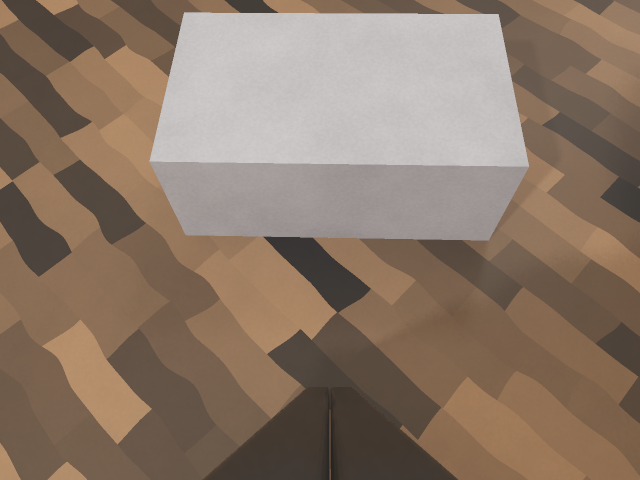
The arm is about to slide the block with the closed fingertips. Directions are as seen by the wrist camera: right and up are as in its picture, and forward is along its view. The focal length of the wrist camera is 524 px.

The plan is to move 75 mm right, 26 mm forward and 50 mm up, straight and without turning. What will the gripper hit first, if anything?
Nothing
